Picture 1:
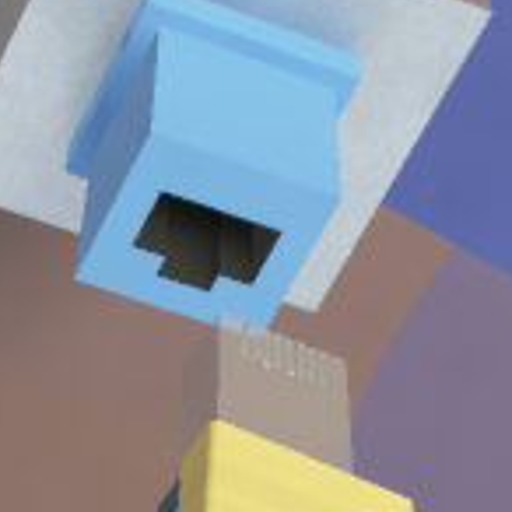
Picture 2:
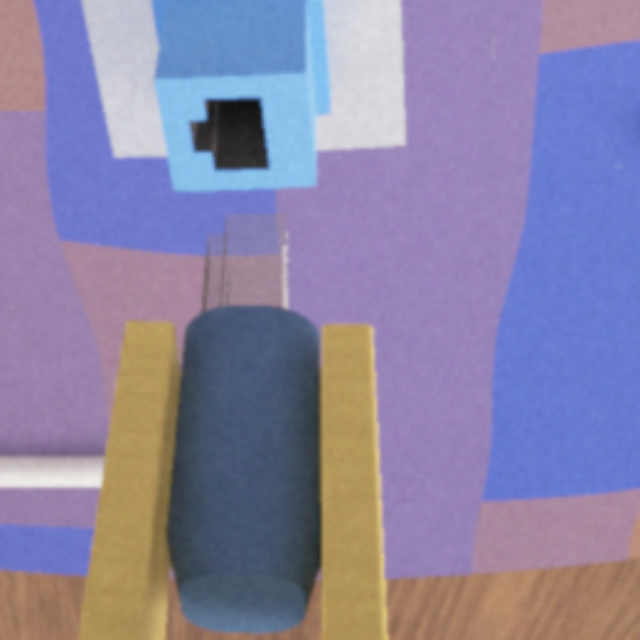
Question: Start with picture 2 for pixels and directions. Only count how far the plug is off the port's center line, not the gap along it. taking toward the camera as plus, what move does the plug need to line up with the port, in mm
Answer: +4.1 mm
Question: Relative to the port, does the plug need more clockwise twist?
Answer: No.
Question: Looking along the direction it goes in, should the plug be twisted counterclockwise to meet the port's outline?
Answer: Yes.
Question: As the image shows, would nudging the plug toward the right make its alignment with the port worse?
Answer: Yes
